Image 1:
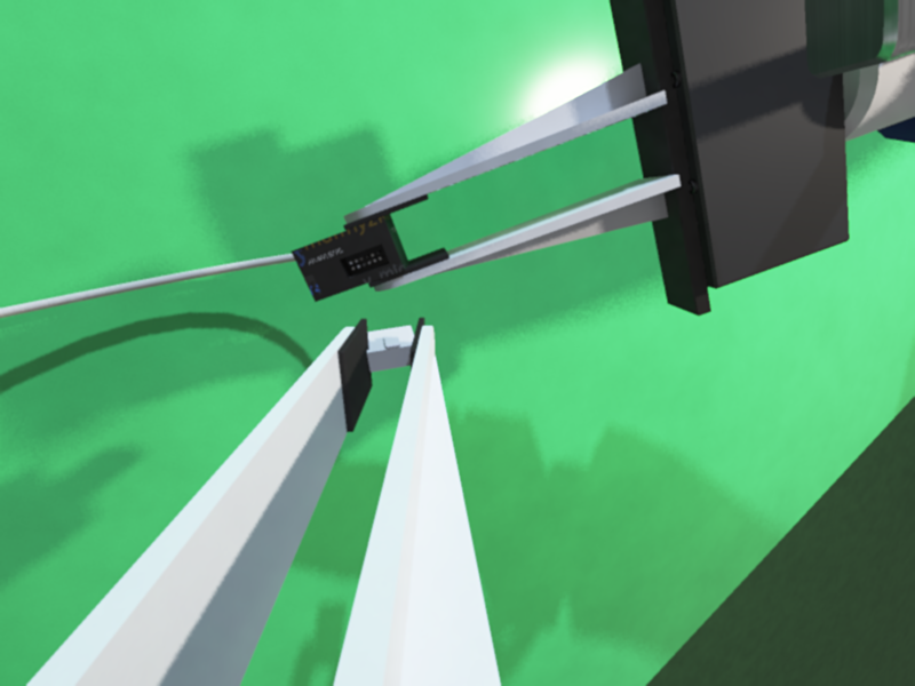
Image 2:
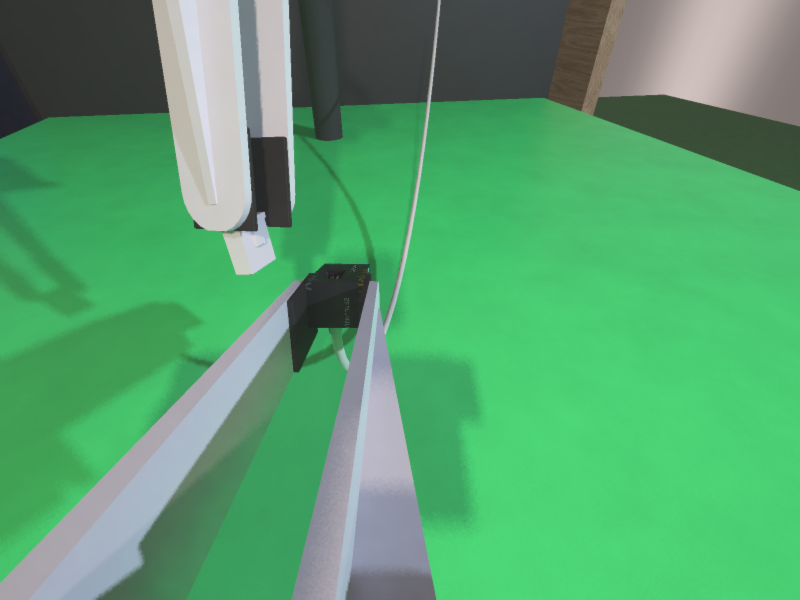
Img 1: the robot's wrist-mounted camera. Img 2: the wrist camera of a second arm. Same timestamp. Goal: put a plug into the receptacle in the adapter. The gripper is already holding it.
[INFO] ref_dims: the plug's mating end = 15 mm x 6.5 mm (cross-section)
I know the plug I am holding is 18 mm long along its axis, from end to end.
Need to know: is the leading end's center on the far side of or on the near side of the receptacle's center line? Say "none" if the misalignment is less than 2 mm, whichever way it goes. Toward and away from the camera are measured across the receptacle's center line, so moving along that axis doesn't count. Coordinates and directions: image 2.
far side
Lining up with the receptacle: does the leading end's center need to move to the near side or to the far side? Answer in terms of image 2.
near side
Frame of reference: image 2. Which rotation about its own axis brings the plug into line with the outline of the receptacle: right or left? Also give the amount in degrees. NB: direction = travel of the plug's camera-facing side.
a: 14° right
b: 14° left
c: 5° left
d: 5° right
a
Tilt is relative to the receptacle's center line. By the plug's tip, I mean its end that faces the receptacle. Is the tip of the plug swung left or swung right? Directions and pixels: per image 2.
It's swung right.
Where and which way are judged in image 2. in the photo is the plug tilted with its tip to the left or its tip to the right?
right
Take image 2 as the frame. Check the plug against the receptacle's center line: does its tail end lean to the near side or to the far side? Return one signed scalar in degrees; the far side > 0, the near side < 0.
-7
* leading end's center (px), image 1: [390, 336]
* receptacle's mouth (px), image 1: [364, 261]
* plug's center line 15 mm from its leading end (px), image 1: [394, 354]
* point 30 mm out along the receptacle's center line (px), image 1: [342, 278]
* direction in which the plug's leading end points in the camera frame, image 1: [-0.22, -0.40, 0.89]
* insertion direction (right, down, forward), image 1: [-0.01, -0.34, 0.94]
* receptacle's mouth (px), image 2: [333, 274]
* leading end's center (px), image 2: [257, 267]
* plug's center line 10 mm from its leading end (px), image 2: [248, 240]
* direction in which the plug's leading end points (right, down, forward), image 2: [0.13, 0.90, 0.42]
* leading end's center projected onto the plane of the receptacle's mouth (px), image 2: [257, 272]
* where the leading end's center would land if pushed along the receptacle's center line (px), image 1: [391, 335]
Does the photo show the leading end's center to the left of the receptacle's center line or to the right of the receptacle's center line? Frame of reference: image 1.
right
